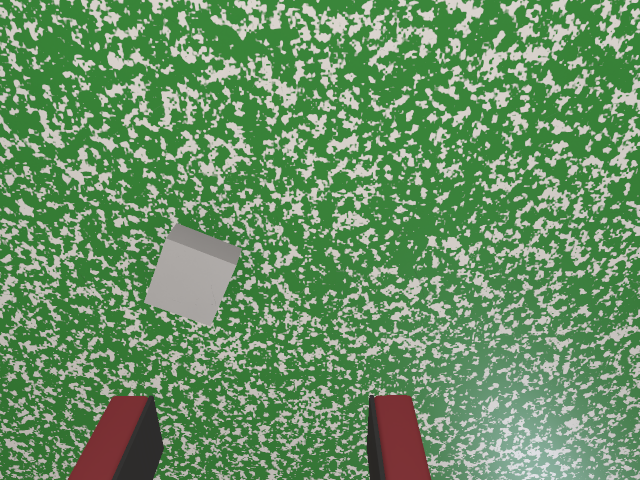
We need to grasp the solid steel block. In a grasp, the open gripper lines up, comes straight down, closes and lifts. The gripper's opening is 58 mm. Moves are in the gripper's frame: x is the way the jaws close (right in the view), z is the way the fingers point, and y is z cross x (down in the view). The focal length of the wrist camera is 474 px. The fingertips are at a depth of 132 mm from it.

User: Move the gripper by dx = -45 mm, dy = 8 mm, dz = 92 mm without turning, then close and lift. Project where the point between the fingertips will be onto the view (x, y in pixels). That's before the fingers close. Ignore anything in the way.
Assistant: [189, 279]

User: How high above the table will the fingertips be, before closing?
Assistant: 14 mm

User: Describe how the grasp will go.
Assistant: It's held firmly, and lifts cleanly.
